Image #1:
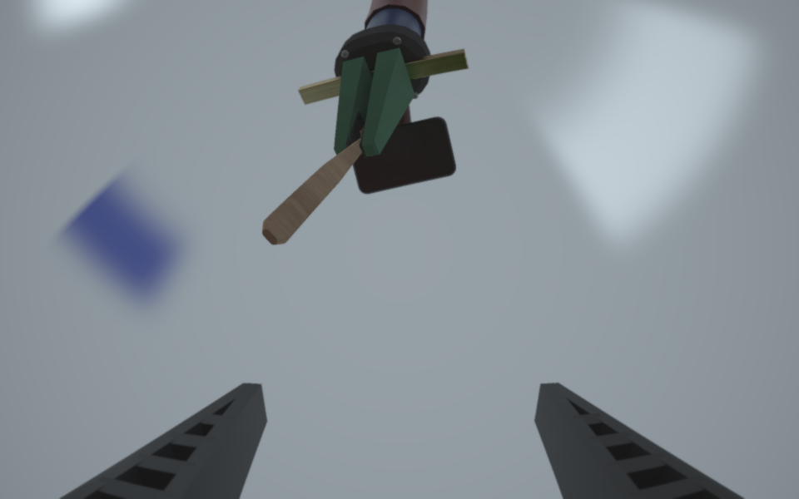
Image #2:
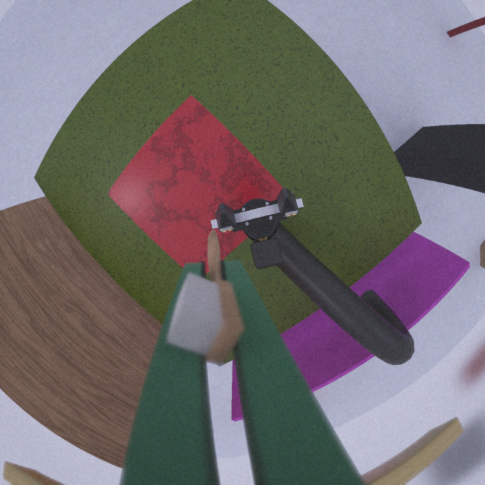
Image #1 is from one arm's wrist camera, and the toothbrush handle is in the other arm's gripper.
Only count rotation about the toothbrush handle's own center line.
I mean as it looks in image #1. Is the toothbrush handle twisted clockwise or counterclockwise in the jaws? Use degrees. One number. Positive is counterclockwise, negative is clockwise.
27
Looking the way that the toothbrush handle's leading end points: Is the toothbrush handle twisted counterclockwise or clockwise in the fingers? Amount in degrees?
clockwise, 27°
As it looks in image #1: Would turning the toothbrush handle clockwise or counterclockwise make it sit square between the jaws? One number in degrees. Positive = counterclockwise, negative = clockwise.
-27
